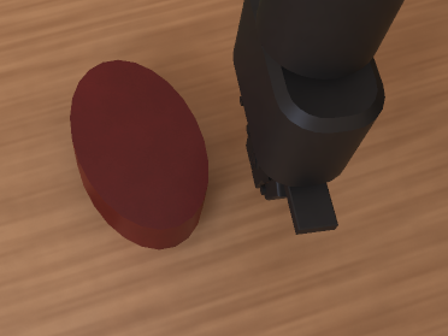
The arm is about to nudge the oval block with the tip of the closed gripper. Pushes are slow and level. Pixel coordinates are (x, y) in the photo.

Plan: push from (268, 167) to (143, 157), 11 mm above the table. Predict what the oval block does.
It slides along with almost no turn.
